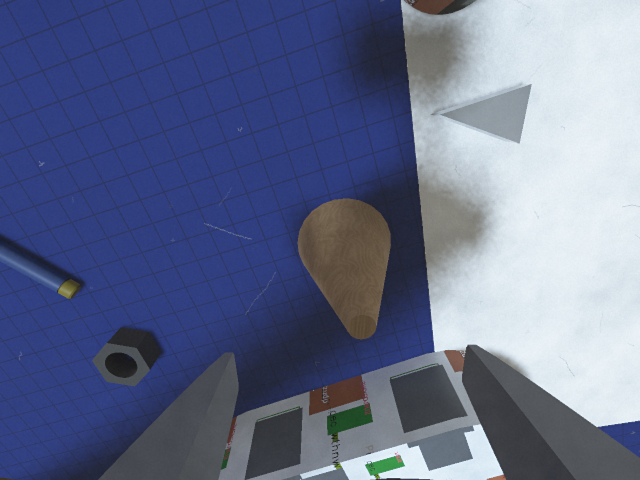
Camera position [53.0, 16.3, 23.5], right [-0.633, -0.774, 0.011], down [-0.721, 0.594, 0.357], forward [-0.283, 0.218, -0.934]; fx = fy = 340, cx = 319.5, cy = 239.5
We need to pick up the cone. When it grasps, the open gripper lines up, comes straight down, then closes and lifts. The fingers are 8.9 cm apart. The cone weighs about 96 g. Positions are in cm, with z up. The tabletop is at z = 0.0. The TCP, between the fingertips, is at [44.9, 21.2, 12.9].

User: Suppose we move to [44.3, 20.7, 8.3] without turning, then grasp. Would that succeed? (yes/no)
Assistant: yes

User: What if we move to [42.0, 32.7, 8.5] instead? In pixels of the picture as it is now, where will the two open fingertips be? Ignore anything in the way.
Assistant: [149, 443] and [295, 438]

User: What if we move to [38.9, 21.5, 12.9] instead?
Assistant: [327, 455] and [528, 449]

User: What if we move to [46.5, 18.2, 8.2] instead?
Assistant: [278, 249] and [461, 243]

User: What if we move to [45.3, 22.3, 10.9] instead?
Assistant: [224, 345] and [421, 339]
